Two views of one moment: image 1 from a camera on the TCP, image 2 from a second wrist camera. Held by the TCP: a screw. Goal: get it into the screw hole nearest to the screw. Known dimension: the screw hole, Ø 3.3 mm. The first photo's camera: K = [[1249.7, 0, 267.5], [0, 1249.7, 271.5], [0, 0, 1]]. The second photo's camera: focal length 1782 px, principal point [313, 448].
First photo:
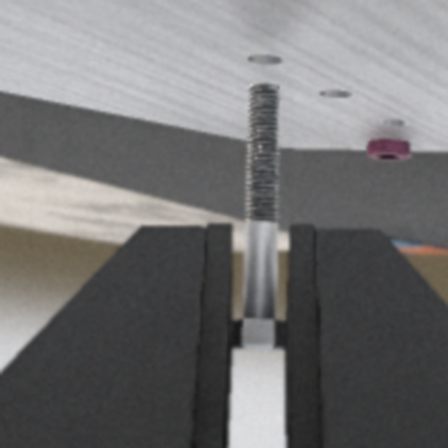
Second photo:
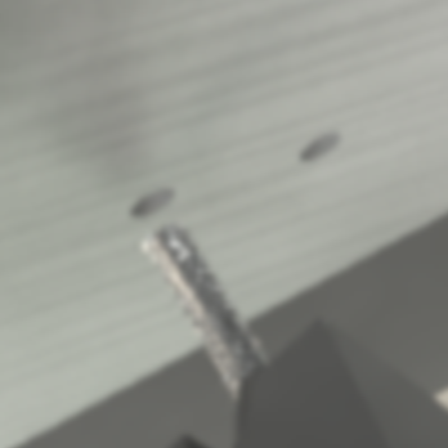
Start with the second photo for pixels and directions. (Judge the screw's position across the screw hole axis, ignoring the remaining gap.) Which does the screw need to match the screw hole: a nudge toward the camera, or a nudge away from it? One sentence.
It needs a nudge away from the camera.
